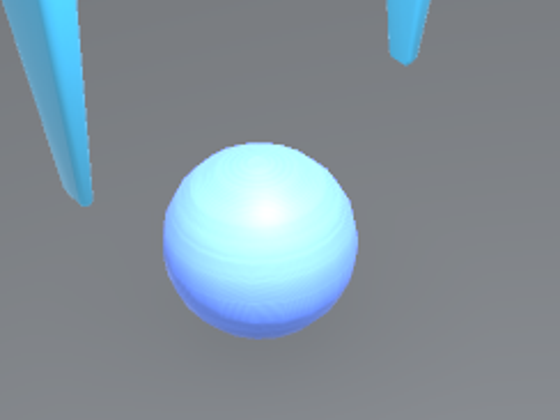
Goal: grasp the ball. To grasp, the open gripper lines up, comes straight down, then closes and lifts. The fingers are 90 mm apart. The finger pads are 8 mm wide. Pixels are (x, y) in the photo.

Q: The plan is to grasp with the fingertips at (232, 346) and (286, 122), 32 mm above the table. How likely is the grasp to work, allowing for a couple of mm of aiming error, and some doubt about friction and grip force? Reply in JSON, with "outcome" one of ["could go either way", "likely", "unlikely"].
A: {"outcome": "could go either way"}
